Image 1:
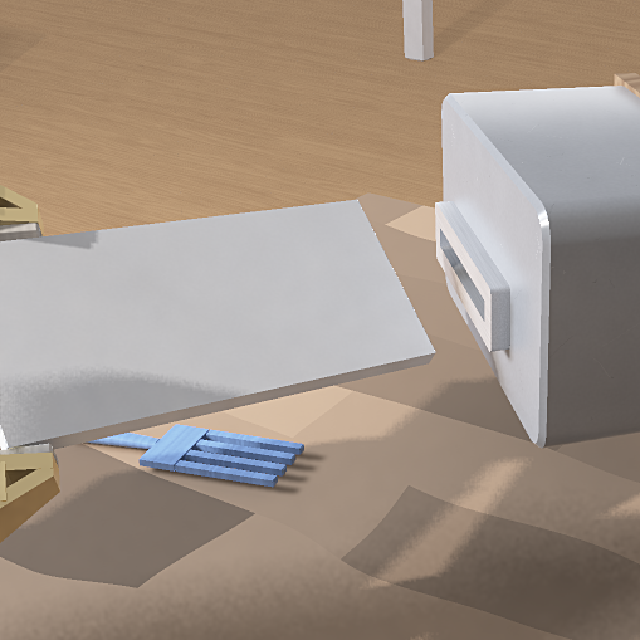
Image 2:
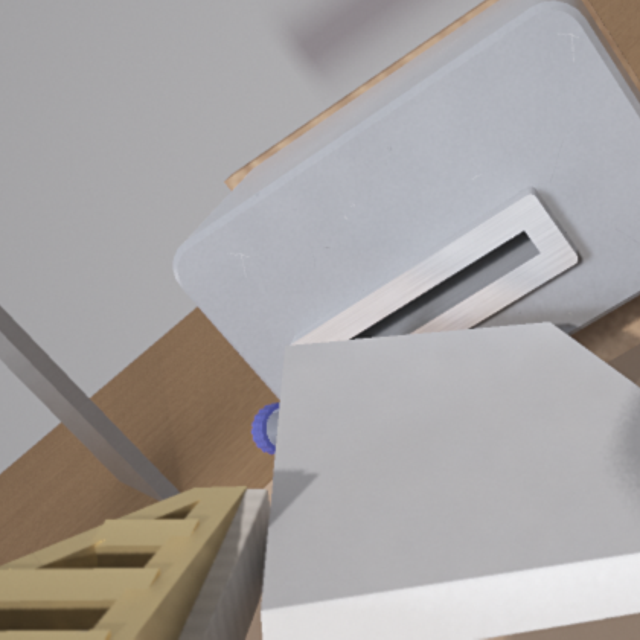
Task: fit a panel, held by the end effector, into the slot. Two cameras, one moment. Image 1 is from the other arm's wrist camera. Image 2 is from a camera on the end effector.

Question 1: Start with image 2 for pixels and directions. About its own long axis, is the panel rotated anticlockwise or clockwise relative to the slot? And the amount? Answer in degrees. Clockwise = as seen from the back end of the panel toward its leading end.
33.1 deg clockwise
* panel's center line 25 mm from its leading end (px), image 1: (298, 296)
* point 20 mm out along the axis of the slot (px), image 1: (381, 280)
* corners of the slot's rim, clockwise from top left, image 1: (439, 227), (484, 301), (484, 323), (440, 246)
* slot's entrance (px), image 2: (430, 304)
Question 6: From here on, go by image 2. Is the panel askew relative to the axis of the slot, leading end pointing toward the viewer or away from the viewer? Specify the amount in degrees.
18.2 deg away
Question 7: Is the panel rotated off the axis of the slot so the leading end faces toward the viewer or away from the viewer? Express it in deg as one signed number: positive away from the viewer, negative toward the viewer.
18.2
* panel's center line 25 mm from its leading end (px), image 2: (442, 382)
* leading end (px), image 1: (393, 279)
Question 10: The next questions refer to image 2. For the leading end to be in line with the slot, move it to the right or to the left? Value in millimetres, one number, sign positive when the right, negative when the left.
0
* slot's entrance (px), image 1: (461, 272)
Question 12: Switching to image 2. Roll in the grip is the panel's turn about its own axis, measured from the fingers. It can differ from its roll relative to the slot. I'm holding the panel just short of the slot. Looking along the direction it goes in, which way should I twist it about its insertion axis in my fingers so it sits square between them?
Clockwise
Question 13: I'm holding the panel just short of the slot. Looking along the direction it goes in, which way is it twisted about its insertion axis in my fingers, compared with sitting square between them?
Counterclockwise
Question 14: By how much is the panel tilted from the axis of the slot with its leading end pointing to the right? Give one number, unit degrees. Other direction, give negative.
-9.5
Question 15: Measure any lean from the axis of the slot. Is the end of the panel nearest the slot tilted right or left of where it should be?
left
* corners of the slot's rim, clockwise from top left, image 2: (325, 353), (524, 229), (541, 253), (343, 375)
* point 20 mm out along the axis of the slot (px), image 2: (419, 354)
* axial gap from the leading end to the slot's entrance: 17 mm
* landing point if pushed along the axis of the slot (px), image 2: (431, 305)
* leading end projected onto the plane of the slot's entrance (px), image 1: (461, 273)
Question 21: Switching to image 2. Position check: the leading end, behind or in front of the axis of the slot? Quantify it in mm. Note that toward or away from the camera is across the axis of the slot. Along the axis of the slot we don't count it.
0 mm
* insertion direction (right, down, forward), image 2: [0.00, -0.36, 0.93]
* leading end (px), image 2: (422, 347)
